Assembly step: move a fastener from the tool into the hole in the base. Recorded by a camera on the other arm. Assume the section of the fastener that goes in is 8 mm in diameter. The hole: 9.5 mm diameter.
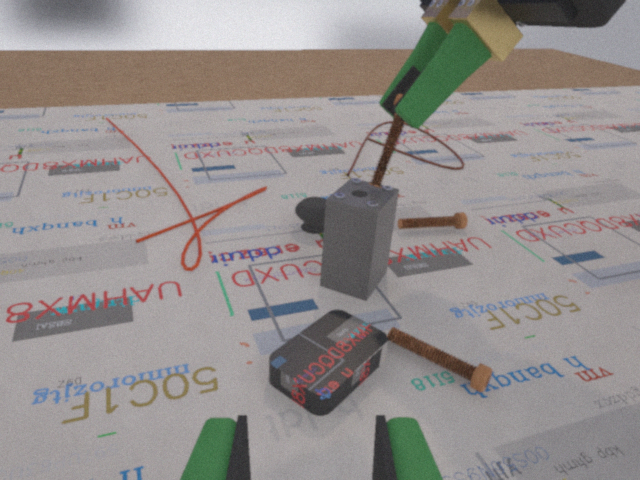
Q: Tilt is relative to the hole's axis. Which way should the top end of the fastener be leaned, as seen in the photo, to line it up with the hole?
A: Left

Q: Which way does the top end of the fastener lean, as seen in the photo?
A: Right

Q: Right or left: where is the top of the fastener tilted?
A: right

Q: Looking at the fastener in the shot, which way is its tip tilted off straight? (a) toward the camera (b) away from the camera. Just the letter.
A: a

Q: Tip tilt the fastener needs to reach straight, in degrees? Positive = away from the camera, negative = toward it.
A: +21.3°

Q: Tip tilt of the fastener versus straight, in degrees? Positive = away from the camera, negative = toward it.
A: -21.3°

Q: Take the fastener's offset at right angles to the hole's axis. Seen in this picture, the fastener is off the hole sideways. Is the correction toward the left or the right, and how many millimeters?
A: Toward the left, 8.1 mm

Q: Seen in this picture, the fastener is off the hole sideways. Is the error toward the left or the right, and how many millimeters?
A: Toward the right, 8.1 mm

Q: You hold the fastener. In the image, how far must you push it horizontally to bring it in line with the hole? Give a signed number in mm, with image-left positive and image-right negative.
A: +8.1 mm

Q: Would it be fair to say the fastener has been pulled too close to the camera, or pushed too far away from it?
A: pushed

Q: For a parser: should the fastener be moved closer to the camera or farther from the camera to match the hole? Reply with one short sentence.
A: It should be moved closer to the camera.
